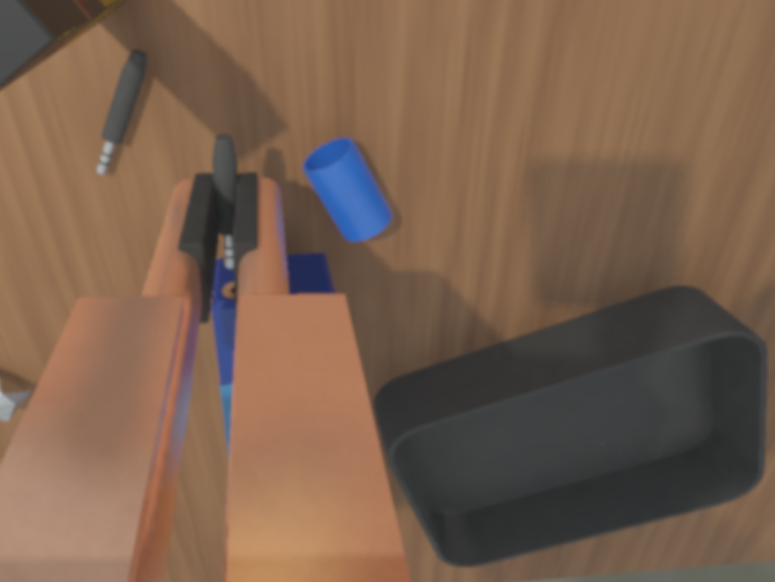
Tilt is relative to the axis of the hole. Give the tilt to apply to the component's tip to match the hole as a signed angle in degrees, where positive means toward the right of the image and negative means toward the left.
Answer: +2°

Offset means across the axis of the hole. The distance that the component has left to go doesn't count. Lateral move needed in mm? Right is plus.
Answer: 1 mm

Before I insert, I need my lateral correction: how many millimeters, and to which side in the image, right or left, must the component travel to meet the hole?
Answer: 1 mm, right
